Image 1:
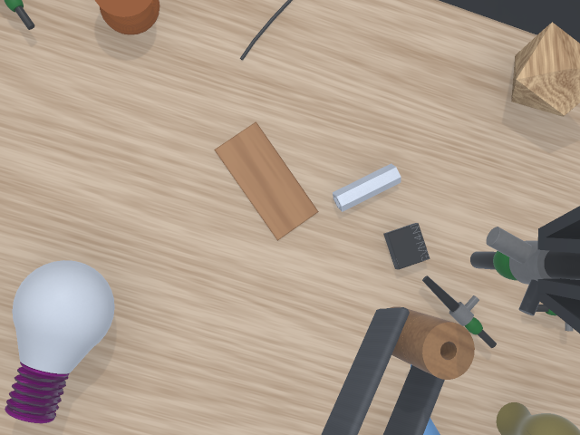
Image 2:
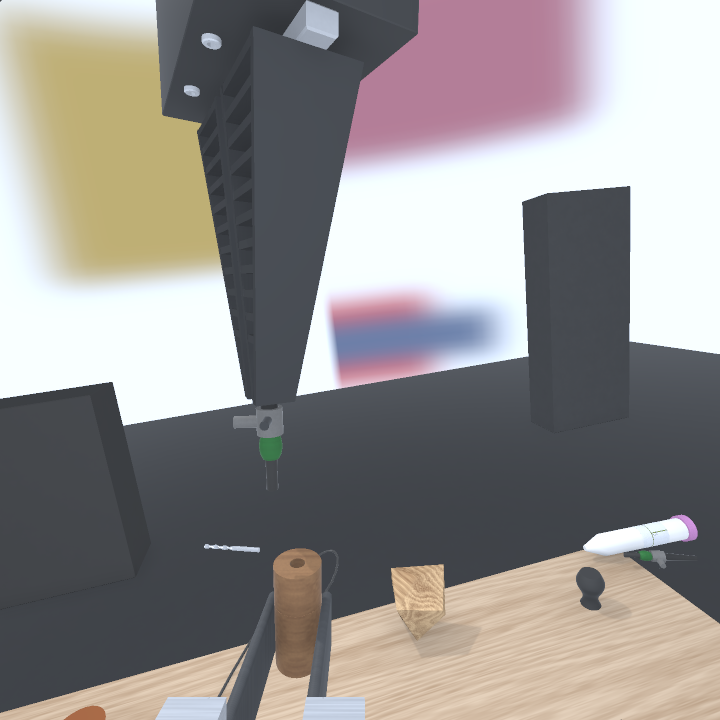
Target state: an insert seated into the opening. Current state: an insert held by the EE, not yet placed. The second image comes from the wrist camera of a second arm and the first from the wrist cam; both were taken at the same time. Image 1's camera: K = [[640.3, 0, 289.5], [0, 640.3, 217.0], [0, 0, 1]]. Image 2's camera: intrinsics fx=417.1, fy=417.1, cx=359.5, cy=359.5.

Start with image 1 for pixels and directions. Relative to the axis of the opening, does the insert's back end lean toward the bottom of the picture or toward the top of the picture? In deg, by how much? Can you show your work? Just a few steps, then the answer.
Tip at (477, 259)
30 mm back along its center line: (551, 263)
If it were straight, that would be at (552, 266)
The difference has a component of 2.9 px toward the top of the picture
At about 4.75 px/mm, that's 2.9 / 4.75 = 0.6 mm
Its back end leans asin(0.6 / 30) = 1° that way, so its tip points toward the bottom of the picture
Answer: Up, 1°
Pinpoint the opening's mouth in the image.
(448, 350)
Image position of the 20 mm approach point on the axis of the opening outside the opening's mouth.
(488, 366)
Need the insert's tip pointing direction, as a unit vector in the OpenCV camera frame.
[-0.24, 0.04, 0.97]
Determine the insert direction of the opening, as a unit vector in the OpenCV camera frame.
[-0.24, 0.02, 0.97]
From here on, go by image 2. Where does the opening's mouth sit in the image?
(297, 562)
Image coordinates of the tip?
(272, 488)
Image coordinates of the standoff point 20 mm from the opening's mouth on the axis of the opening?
(296, 506)
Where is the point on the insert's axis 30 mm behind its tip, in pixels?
(269, 412)
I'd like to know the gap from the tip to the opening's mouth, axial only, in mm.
14.8 mm
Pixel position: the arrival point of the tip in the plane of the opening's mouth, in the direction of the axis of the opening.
(273, 524)
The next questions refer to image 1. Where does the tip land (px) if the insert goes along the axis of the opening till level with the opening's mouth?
(449, 257)
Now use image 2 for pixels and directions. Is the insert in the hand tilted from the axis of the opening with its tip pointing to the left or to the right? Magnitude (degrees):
Right, 1°
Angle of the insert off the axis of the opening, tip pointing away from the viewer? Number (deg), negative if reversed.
-1
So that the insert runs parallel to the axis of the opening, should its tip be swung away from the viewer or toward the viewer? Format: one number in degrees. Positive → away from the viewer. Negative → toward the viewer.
1
